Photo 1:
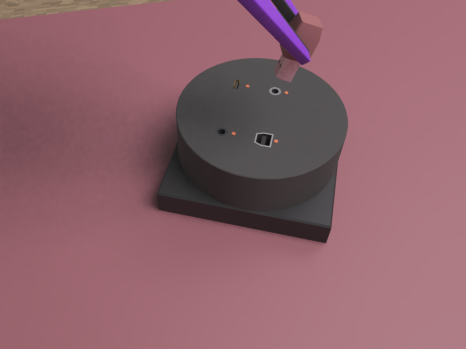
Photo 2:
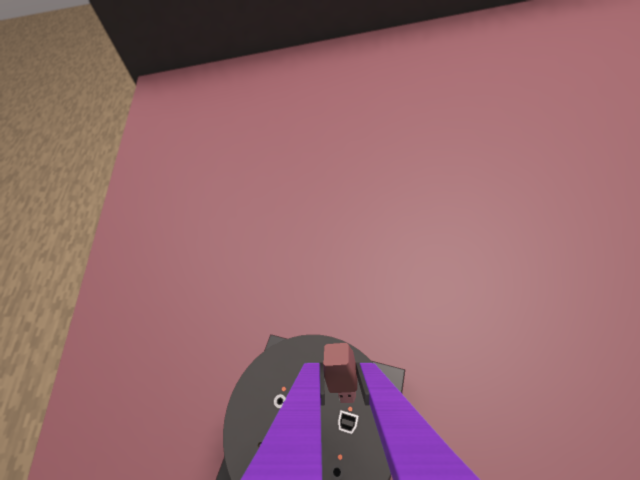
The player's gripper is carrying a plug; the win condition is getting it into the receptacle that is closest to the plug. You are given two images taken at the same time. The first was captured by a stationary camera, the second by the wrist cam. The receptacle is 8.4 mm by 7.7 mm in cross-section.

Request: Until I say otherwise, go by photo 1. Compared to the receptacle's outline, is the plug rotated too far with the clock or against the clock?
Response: against
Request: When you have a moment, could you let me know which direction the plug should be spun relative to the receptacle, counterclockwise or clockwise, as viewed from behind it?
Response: Clockwise
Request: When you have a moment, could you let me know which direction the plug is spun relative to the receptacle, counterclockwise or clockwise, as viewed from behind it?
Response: Counterclockwise
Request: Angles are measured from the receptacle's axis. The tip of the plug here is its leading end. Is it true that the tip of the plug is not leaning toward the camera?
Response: No
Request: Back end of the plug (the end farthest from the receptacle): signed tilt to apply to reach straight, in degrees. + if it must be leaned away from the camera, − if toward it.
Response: -10°
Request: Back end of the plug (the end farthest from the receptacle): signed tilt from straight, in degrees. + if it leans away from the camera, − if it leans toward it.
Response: 10°
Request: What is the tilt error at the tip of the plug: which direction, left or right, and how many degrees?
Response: Left, 17°
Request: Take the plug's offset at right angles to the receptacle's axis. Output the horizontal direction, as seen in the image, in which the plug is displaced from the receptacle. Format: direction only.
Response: right
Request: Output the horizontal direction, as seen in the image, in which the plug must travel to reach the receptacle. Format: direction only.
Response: left
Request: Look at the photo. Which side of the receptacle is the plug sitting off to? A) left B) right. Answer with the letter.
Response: B
